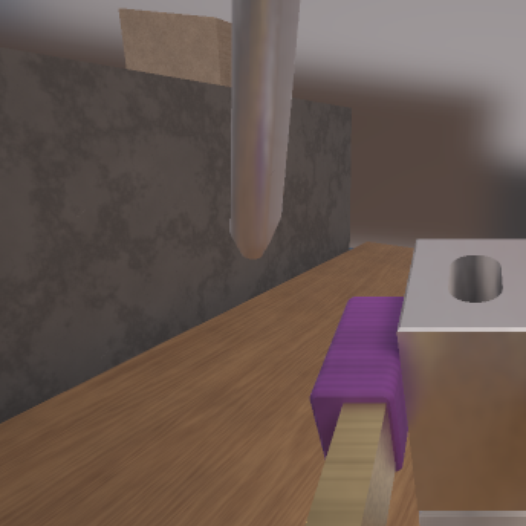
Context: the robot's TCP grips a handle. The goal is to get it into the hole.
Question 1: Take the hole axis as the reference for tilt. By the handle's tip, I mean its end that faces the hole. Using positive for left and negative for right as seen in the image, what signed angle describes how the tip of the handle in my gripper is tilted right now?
17°
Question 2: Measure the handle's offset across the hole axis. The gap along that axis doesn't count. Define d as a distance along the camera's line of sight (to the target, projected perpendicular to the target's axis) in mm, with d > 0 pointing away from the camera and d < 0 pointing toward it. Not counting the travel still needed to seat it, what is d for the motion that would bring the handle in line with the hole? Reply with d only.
-14
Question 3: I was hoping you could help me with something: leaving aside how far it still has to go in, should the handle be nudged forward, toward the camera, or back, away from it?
forward
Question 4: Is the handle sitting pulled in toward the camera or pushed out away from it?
Pushed out away from the camera, 14 mm.
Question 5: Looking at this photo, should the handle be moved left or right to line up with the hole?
It should be moved right.
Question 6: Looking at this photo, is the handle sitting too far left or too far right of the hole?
It's sitting too far left.
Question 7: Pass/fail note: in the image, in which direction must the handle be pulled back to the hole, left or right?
Right
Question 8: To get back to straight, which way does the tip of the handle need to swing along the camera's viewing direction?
Toward the camera
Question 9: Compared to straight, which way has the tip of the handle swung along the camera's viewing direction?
Away from the camera
